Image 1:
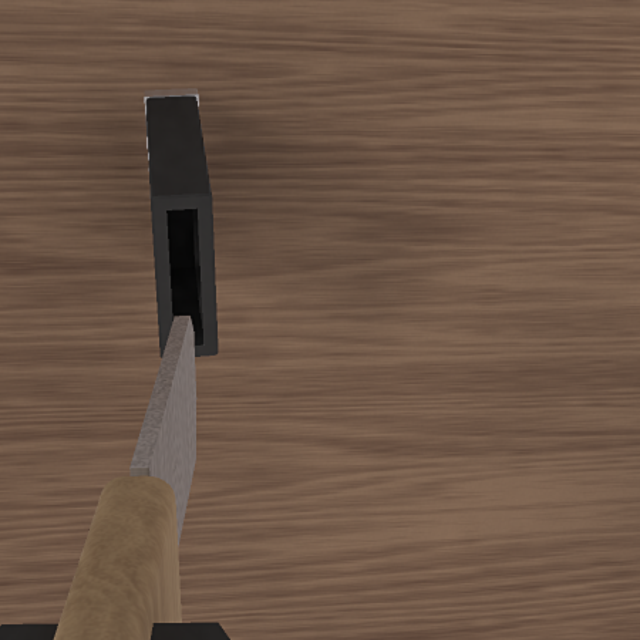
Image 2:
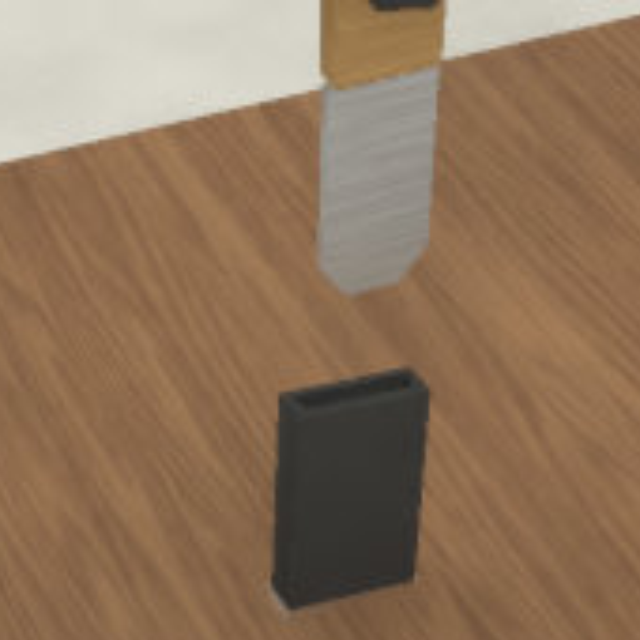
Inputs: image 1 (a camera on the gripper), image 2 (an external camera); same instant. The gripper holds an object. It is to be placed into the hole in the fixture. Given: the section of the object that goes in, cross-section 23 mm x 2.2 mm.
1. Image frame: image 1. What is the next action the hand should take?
Tilt the object's rear end 8.3 degrees right and 6.1 degrees away from the camera, pivoting on its tip. Shift the object 2.2 mm toward the camera. Then push it straight in.
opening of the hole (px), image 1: (185, 279)
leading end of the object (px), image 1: (191, 364)
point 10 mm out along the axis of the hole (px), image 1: (188, 308)
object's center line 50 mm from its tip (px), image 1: (145, 556)
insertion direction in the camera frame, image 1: [-0.16, -0.41, 0.90]
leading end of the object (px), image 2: (371, 287)
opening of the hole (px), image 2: (355, 391)
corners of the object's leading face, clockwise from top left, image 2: (345, 292), (395, 278), (398, 281), (347, 296)
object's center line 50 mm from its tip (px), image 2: (381, 73)
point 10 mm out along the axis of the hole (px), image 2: (357, 348)
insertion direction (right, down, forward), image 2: [-0.09, 0.72, 0.69]
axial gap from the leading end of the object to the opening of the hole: 23.8 mm
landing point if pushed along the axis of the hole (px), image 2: (365, 389)
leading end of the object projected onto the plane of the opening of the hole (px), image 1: (184, 291)

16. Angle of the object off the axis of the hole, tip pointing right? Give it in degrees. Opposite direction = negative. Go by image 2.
1.0
